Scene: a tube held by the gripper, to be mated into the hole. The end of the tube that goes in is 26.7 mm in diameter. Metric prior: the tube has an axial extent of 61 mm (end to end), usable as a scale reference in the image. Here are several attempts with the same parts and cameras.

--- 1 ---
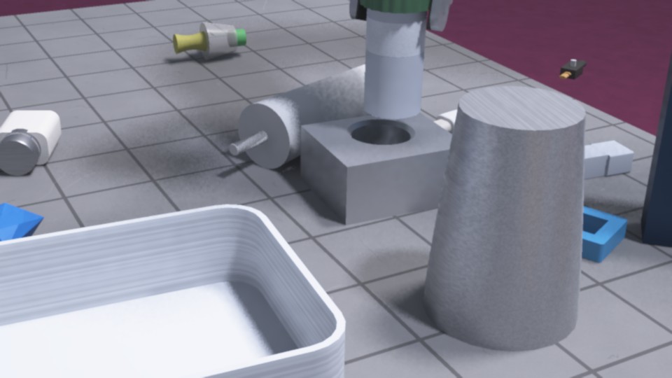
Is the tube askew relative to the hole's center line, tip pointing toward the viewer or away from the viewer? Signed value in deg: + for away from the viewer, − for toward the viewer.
+1

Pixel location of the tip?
x=392, y=110

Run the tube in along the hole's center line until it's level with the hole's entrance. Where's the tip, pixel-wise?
x=391, y=129

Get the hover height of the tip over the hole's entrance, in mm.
9.9 mm

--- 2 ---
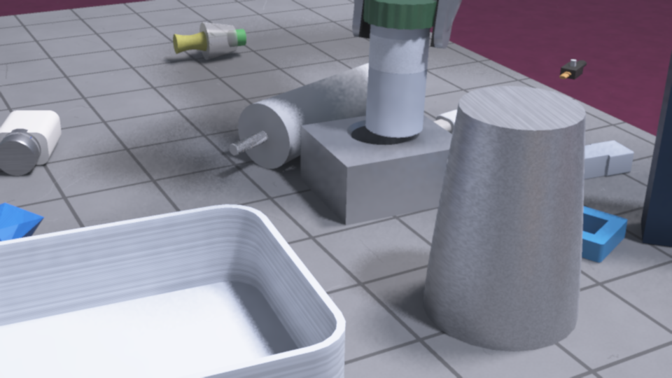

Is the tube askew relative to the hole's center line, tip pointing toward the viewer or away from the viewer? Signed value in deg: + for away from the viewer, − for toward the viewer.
-3

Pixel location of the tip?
x=393, y=128

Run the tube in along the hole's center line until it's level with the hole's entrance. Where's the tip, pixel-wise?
x=393, y=133

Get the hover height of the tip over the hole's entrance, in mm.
2.5 mm

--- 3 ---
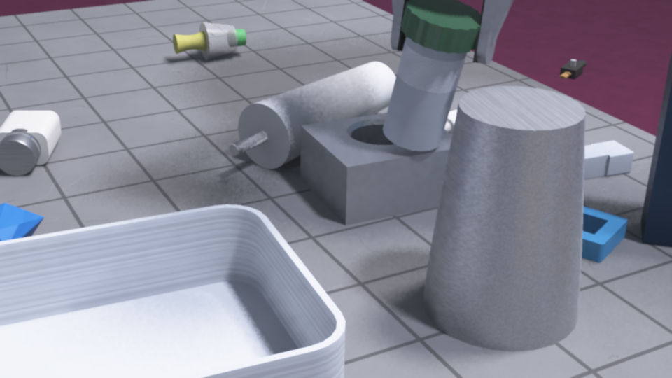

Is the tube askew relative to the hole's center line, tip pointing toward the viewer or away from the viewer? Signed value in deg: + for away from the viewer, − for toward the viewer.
+8

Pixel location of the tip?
x=411, y=136

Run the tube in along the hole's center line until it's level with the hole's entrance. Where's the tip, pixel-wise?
x=410, y=145

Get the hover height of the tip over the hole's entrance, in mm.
4.4 mm

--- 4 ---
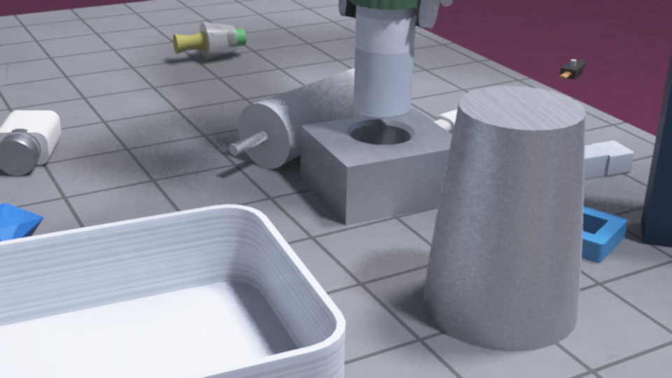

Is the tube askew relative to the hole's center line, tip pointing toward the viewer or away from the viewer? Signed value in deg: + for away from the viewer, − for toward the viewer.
0

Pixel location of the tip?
x=382, y=108

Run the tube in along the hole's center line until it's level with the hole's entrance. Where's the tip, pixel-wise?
x=381, y=131

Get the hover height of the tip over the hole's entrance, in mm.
11.7 mm

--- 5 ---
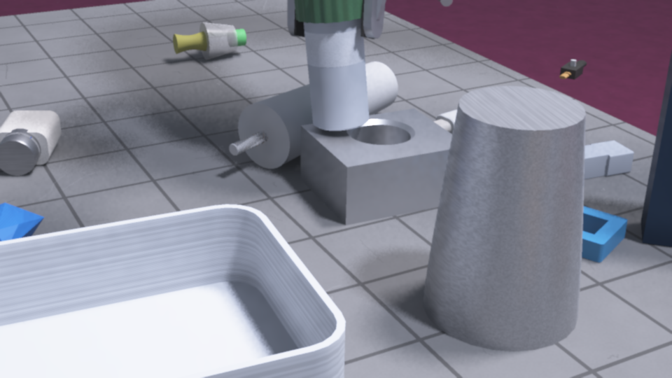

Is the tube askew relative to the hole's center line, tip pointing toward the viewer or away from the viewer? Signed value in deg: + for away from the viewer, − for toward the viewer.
-4

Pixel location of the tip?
x=341, y=122

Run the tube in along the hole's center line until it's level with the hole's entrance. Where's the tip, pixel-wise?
x=341, y=127

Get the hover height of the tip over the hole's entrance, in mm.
2.5 mm

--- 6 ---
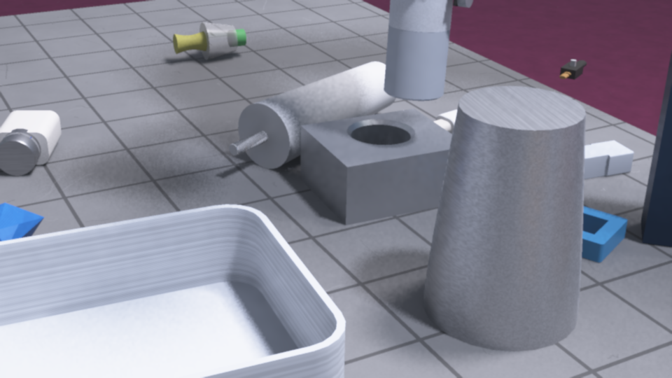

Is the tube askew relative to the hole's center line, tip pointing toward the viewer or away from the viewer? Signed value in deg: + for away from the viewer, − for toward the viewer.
-6

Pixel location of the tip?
x=413, y=93

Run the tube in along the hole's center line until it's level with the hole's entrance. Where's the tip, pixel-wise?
x=410, y=143

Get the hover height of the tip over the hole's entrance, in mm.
24.1 mm

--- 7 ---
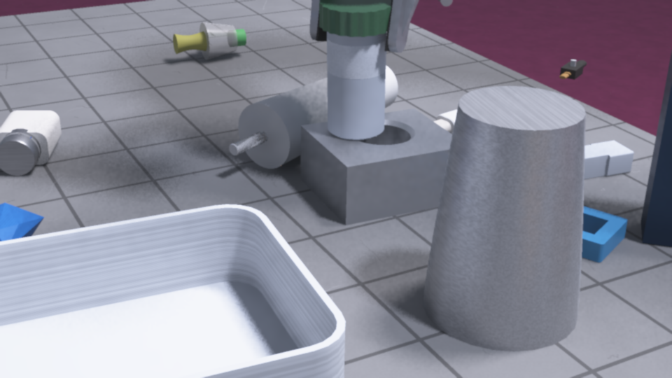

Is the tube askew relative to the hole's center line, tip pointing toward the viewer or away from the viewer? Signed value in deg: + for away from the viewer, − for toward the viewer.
+2

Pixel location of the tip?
x=355, y=129

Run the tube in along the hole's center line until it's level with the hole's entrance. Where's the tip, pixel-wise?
x=355, y=130

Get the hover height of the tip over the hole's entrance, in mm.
0.7 mm

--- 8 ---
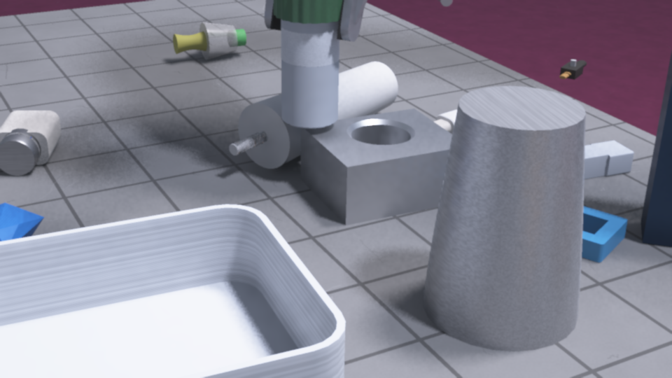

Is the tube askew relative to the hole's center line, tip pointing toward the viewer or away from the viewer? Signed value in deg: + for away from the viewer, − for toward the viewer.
0

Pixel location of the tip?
x=309, y=119

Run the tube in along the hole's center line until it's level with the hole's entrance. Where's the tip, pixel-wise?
x=309, y=125

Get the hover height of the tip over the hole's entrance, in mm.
3.4 mm
